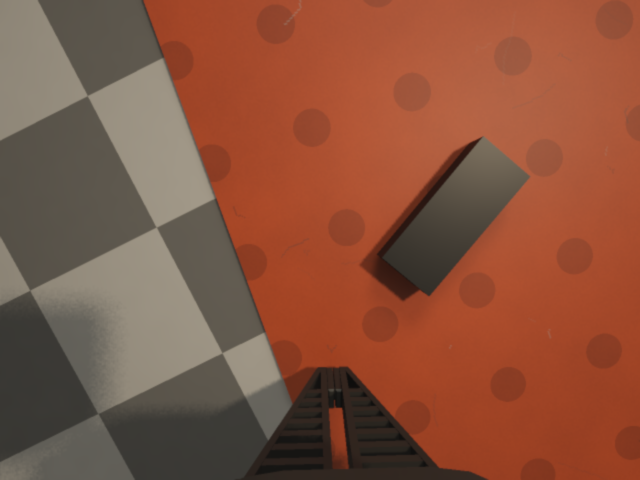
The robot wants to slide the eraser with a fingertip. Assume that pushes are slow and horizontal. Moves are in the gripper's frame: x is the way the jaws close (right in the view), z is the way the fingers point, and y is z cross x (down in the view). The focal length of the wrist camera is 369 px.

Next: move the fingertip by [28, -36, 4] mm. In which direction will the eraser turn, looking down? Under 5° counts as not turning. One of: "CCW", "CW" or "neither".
neither

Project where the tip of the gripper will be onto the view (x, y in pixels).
[412, 272]

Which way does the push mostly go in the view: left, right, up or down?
up

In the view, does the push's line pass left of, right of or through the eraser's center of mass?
Through it

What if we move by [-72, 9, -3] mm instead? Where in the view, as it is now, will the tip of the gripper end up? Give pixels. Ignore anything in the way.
[127, 409]
